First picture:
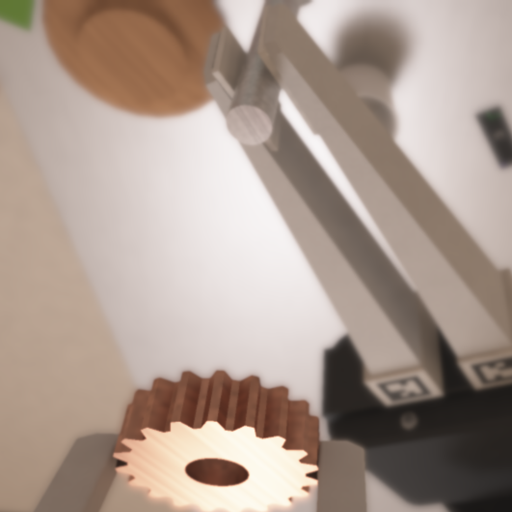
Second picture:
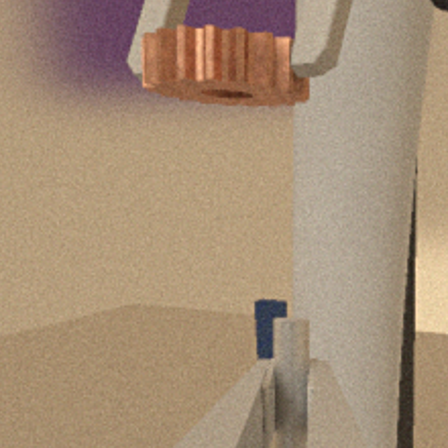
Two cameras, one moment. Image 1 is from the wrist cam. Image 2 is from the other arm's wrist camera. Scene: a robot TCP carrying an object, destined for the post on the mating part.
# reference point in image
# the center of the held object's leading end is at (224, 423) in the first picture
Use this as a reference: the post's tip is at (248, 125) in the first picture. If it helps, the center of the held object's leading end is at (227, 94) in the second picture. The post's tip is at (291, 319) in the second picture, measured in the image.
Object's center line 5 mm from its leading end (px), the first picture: (219, 457)
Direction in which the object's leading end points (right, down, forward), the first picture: [0.03, -0.73, 0.68]
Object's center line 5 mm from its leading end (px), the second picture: (227, 61)
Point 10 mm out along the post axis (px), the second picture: (291, 269)
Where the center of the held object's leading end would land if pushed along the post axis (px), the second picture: (234, 331)
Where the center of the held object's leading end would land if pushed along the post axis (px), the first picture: (265, 228)
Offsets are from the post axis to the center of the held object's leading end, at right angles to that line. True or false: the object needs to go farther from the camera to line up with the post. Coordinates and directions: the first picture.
False
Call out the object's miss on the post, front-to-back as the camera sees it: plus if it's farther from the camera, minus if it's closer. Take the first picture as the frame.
+21.0 mm
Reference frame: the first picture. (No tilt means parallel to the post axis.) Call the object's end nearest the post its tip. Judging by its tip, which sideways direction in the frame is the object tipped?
Left
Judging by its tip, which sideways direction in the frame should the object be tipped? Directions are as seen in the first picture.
Right
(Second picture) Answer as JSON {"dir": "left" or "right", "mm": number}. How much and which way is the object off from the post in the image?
{"dir": "left", "mm": 10.8}
